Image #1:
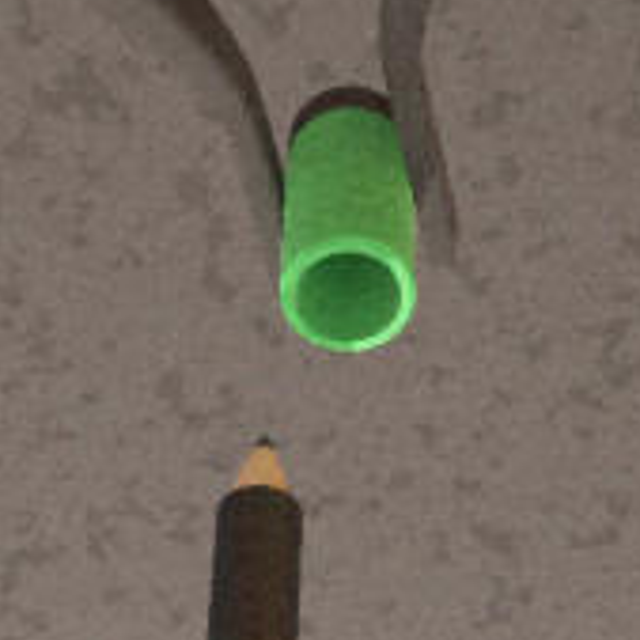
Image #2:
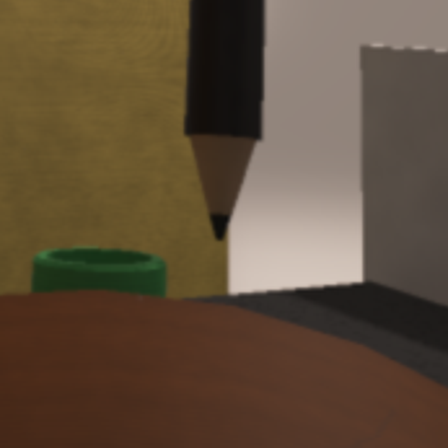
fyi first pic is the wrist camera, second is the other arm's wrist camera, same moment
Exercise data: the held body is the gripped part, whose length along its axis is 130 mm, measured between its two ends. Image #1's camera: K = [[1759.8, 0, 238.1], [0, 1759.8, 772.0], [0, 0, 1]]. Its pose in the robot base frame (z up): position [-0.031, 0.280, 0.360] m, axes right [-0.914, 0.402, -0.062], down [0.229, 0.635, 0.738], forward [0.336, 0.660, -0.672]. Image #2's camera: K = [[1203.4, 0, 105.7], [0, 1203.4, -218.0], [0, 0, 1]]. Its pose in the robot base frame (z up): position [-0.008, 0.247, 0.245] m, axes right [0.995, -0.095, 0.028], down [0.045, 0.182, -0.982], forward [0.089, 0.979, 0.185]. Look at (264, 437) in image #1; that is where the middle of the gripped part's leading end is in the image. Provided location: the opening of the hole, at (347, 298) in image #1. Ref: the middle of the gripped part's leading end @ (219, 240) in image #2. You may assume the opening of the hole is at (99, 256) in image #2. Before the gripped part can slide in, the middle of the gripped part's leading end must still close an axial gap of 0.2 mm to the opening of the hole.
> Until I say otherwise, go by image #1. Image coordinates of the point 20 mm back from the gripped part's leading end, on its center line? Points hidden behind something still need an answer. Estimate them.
(254, 600)

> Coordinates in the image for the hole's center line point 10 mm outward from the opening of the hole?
(347, 369)

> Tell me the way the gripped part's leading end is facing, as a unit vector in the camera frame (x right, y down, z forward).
[0.05, -0.83, 0.55]

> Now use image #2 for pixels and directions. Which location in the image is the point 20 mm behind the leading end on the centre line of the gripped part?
(226, 37)

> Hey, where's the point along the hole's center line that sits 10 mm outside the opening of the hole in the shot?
(103, 140)

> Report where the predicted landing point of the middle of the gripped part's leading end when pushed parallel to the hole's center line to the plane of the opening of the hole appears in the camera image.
(219, 242)

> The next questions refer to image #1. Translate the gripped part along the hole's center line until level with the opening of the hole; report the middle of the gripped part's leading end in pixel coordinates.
(264, 436)

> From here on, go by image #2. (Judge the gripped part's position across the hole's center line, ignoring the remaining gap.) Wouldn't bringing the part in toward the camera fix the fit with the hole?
Yes

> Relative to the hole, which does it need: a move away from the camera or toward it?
toward

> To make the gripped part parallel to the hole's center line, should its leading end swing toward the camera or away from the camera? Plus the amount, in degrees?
away, 6 degrees

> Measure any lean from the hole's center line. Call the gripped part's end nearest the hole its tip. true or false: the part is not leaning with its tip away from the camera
true

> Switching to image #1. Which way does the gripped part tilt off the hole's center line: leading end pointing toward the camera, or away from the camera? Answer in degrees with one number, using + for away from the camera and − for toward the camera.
-6

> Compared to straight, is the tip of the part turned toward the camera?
Yes
